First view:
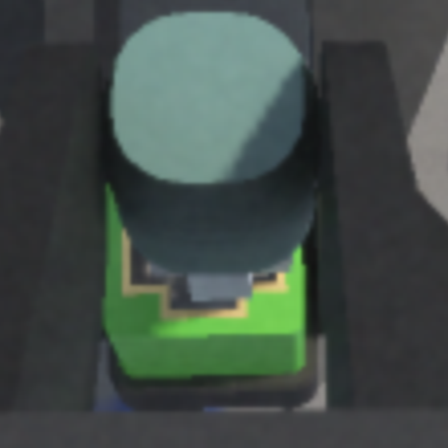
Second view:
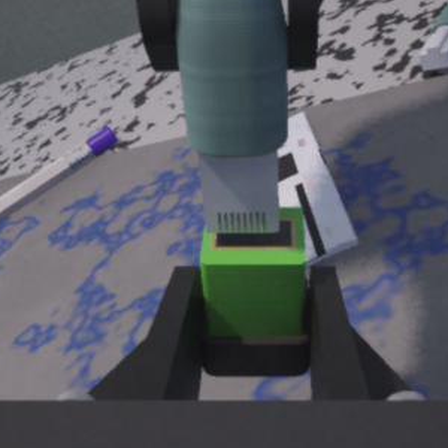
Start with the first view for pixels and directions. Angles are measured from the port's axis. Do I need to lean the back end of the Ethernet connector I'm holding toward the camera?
No.

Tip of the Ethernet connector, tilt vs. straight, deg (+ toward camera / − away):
-2°

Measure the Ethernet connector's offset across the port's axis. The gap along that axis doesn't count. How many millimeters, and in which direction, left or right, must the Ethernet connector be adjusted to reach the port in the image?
1.6 mm, left
